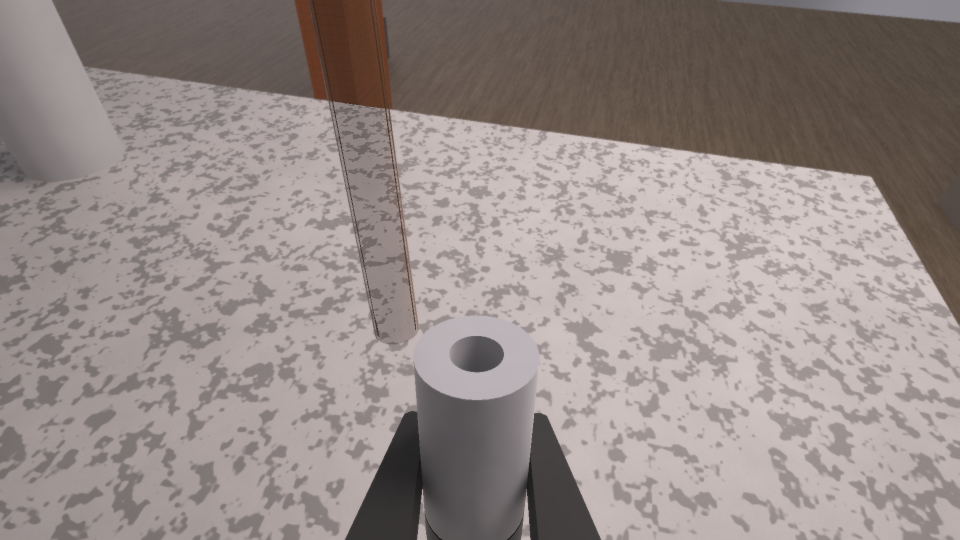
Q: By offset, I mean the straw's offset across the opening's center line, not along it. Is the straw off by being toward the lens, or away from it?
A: Away from the lens, 2 mm.
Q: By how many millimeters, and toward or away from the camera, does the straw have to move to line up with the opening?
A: 2 mm toward the camera.
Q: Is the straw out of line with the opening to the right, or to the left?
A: left
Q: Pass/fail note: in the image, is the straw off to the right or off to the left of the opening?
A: Off to the left
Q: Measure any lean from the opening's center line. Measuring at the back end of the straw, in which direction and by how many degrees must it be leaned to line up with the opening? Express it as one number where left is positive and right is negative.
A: -3°
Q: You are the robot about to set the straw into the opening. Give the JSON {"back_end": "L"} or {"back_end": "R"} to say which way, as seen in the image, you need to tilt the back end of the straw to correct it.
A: {"back_end": "R"}
